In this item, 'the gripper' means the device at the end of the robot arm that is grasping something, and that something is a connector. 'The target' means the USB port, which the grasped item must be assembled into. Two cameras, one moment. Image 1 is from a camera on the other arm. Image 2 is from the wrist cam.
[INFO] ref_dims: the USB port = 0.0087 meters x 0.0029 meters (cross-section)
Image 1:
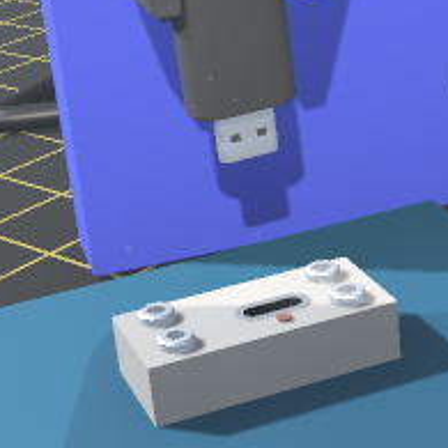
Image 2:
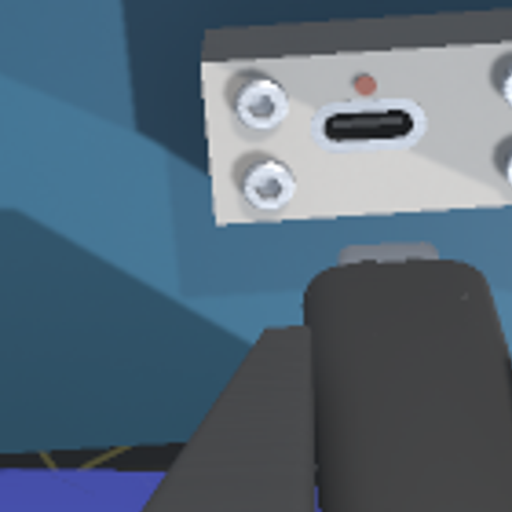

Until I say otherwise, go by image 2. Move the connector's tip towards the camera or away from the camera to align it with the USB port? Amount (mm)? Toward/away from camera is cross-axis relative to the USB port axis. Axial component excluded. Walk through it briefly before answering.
Image 2: tip at (387, 255), USB port at (368, 125)
Image 1: tip at (249, 155), USB port at (272, 306)
Let g be the gap along the axis, d the offset away from image 2's camera, and s the offset to the right in image 2
s ≈ 0.5 mm
In image 2 it looks 10.8 mm out along the axis: 0.41 g + 0.91 d = 10.8
In image 1 it looks 20.5 mm out along the axis: 0.89 g + 0.42 d - 0.17 s = 20.5
Solving: g = 22.3 mm, d = 1.8 mm
Answer: 1.8 mm towards
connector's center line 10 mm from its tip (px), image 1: (238, 84)
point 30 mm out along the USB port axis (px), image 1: (252, 102)
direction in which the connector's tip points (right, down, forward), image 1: [0.14, 0.90, 0.42]
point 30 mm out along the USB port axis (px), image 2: (384, 284)
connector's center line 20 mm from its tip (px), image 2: (414, 394)
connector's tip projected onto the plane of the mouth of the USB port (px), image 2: (375, 142)
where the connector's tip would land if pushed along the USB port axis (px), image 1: (264, 302)
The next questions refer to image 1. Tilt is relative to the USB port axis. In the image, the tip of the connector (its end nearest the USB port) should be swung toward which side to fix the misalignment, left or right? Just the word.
left
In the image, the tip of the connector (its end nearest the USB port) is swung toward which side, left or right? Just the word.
right
